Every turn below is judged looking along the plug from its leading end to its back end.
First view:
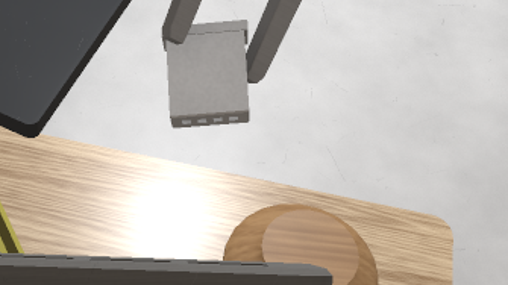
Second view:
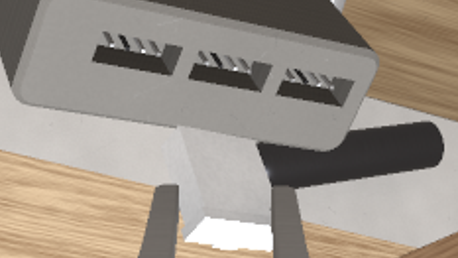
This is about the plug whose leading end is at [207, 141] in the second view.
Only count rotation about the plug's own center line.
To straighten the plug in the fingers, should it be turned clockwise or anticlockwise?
clockwise
